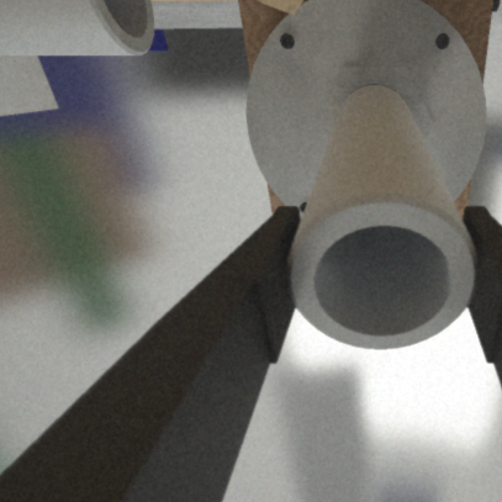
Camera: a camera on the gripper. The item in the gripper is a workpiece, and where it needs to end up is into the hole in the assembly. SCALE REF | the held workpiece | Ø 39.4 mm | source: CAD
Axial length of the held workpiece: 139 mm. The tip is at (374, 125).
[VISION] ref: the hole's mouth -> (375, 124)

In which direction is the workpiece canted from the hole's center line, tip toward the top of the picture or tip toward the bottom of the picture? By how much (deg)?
up, 3.8 degrees

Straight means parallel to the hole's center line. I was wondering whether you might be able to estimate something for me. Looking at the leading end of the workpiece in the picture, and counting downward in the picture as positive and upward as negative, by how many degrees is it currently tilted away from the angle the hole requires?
-3.8°

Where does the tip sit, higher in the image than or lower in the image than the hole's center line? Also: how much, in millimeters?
higher, 0.1 mm

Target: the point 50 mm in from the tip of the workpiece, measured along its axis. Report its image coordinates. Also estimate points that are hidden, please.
(376, 154)

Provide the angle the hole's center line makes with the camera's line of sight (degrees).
8.8 degrees

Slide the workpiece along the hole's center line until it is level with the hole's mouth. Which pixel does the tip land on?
(375, 124)

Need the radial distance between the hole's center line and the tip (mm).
0.1 mm
